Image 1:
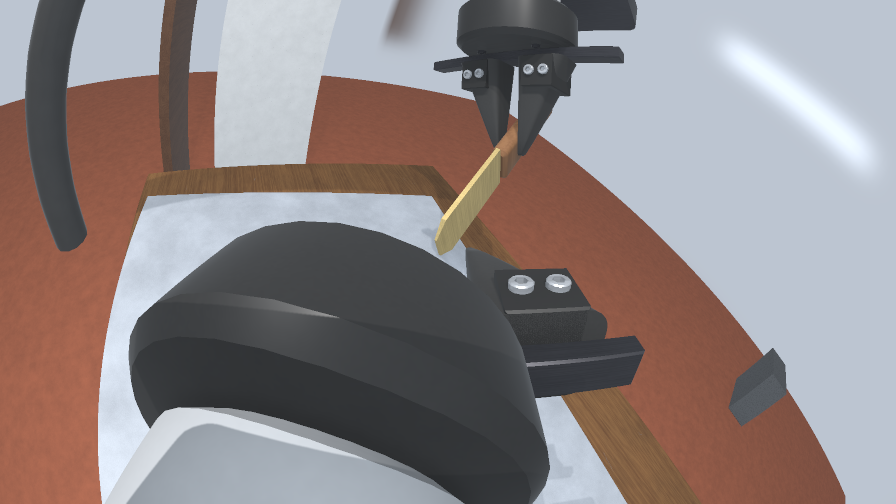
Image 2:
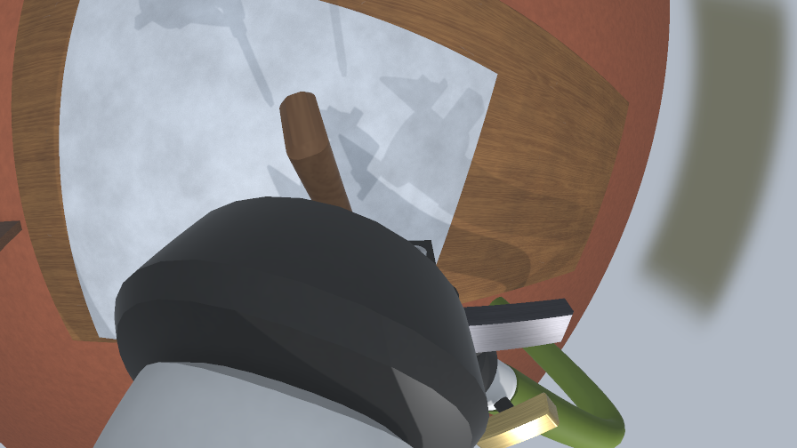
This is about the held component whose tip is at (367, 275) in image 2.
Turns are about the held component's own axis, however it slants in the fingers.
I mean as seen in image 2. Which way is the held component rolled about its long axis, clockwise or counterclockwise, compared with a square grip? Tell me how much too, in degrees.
Counterclockwise, 20°
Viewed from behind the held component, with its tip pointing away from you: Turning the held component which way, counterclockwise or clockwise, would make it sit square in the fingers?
Clockwise
